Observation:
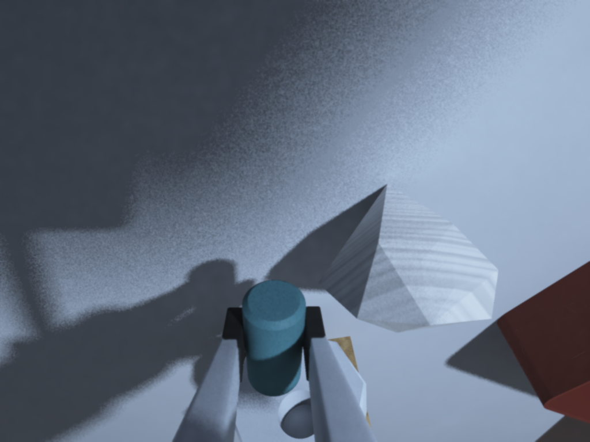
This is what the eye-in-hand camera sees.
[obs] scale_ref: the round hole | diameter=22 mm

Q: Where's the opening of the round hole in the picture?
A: [300, 413]

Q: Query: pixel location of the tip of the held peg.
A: [274, 373]

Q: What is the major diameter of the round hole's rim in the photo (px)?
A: 49 px

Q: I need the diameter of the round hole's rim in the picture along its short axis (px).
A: 46 px

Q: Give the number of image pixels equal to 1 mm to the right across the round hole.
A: 2.1

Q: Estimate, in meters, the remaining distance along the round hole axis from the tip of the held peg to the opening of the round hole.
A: 0.039 m

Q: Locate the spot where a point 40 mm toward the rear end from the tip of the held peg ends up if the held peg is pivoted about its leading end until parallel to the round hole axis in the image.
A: [254, 317]

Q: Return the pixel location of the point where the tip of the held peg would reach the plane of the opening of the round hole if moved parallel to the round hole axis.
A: [287, 412]

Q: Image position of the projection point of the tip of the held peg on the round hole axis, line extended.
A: [289, 373]

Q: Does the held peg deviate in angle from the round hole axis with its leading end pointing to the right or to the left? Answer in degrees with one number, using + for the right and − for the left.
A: -10

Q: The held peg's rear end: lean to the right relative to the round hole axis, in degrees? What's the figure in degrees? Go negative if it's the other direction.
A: 10

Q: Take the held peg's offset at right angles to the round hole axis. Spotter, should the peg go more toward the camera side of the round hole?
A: Yes

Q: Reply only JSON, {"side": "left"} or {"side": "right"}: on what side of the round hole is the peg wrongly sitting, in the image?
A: {"side": "left"}
